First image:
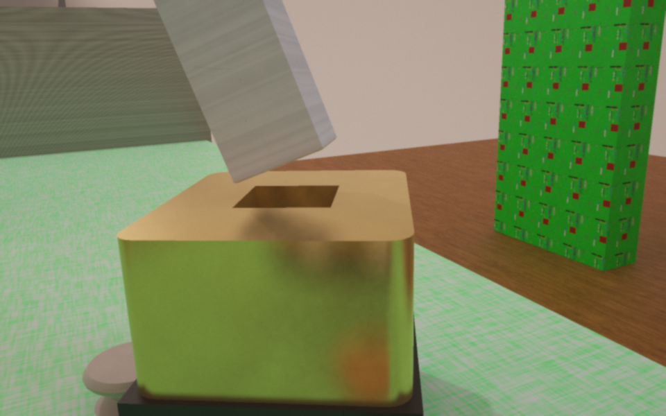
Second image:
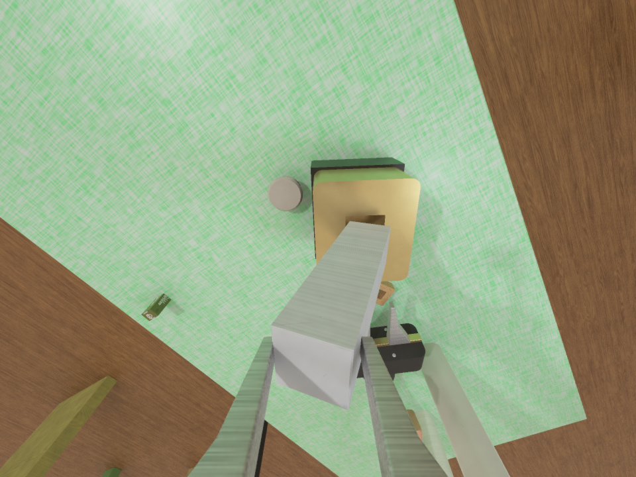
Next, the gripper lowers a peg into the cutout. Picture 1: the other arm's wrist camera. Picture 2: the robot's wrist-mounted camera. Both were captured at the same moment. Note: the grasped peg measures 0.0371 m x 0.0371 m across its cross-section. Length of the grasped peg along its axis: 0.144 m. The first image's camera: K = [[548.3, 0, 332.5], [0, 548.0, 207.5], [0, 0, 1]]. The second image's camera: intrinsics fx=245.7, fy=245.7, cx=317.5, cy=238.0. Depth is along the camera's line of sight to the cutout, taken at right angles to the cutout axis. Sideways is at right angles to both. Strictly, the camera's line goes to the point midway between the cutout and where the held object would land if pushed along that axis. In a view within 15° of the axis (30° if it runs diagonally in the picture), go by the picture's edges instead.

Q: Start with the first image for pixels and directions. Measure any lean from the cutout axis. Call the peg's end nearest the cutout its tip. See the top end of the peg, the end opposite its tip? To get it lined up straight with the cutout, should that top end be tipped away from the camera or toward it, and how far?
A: Toward the camera, 7 degrees.
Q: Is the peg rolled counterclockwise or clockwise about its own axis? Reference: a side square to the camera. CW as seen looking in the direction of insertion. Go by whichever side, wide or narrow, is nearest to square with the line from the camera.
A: Clockwise
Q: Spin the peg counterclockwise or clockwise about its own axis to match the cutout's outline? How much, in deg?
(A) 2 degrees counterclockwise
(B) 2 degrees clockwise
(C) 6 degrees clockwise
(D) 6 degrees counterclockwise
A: A
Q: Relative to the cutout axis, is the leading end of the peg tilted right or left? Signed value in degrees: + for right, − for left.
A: 20
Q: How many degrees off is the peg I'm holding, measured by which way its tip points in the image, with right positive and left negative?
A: 20°
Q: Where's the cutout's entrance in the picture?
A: (289,195)
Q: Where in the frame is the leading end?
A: (289,160)
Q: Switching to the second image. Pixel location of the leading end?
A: (368,241)
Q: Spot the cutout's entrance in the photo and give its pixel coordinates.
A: (364,233)
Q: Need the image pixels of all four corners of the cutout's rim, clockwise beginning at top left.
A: (345,216), (385,214), (382,249), (345,251)
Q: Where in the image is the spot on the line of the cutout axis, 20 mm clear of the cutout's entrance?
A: (368,242)
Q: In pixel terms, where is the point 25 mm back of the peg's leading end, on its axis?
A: (362,253)
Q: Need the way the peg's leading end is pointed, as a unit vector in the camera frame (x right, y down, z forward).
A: [0.35, -0.38, 0.85]
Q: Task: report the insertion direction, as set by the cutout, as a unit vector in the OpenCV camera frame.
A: [0.00, -0.44, 0.90]
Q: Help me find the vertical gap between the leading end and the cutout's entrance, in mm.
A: 15.3 mm
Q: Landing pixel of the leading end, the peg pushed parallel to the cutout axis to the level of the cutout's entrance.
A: (365,234)
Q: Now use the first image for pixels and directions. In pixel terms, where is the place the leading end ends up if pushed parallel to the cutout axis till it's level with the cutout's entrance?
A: (290,196)
